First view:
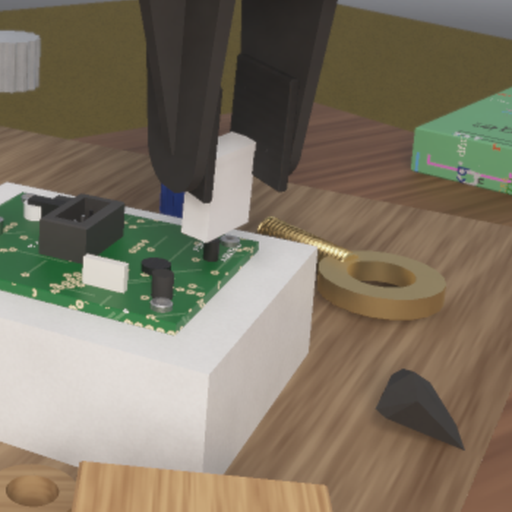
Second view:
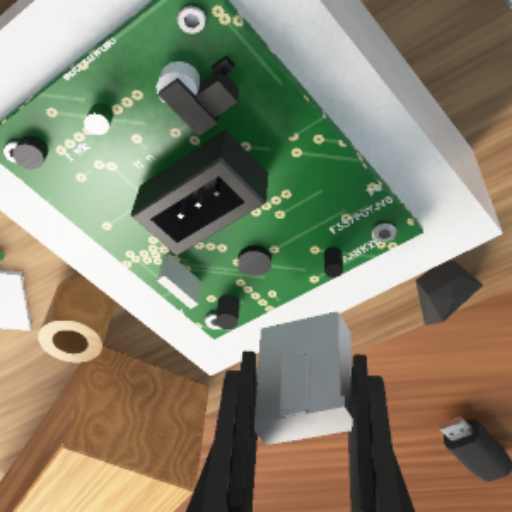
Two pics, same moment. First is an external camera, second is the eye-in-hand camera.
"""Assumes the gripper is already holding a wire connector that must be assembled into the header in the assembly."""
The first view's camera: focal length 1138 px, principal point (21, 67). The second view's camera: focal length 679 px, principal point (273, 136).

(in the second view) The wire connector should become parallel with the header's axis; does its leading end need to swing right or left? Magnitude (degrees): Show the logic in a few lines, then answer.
Leading end at (305, 328)
10 mm back along its center line: (304, 376)
If it were straight, that would be at (305, 373)
The difference has a component of 0.5 px left
At about 5.61 px/mm, that's 0.5 / 5.61 = 0.1 mm
Its back end leans asin(0.1 / 10) = 1° that way, so its leading end points right
Final answer: 1° left
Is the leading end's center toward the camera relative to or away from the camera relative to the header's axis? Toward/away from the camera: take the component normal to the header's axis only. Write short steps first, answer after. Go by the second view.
The second view: leading end at (305, 328), header at (197, 210)
The first view: leading end at (214, 228), header at (83, 209)
Let g be the gap along the axis, d the offset away from the second view's camera, and s the offset to the right in the second view
s ≈ 21.2 mm
In the second view it looks 18.1 mm out along the axis: 0.66 g + 0.75 d - 0.1 s = 18.1
In the first view it looks -2.7 mm out along the axis: 0.94 g - 0.32 d + 0.13 s = -2.7
Solving: g = 2.6 mm, d = 24.7 mm
Final answer: Away
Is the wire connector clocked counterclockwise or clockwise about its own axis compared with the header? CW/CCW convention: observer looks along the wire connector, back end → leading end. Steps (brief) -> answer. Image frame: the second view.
Across its leading end, its midline runs from (267, 337) to (344, 320)
Matched to the header, that would run from (273, 342) to (339, 314)
So it's rolled about 15° clockwise
Final answer: Clockwise
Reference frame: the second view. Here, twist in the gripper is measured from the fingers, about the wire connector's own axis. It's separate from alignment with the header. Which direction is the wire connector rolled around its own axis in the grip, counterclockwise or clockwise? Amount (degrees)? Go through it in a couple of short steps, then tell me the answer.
Across its leading end, its midline runs from (267, 337) to (344, 320)
Square in the fingers, that would run from (264, 327) to (346, 330)
So it's rolled about 23° counterclockwise
Final answer: 23° counterclockwise
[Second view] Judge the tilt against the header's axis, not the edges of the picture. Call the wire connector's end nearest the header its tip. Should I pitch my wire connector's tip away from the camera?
Yes.
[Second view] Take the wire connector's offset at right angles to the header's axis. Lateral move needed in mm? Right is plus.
-21.2 mm
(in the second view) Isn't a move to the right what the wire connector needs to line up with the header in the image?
No
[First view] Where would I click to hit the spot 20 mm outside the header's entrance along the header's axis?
(86, 127)
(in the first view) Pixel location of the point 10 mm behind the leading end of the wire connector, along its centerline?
(219, 186)
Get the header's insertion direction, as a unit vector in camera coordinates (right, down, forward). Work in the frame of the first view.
[-0.02, 0.97, 0.22]
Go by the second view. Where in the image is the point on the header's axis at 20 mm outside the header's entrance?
(179, 298)
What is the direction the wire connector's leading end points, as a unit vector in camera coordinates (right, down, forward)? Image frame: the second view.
[0.05, -0.62, 0.79]
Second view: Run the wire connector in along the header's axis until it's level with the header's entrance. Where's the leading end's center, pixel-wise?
(305, 318)
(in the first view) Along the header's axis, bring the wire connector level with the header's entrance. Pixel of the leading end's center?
(214, 239)
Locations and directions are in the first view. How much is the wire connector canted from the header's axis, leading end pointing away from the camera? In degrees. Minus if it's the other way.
4
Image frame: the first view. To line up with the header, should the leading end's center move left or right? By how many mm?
29.8 mm left
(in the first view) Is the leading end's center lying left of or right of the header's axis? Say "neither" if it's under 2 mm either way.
Right
